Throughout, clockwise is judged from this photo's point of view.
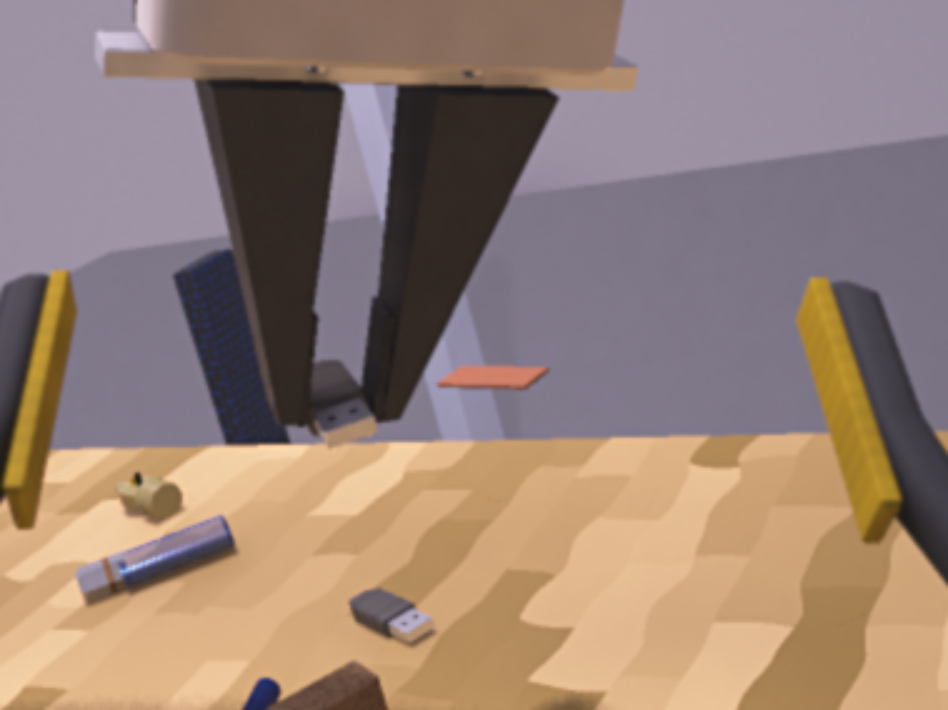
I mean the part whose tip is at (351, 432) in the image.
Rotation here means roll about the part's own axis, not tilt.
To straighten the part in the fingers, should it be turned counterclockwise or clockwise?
Clockwise
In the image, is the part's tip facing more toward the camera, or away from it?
Toward
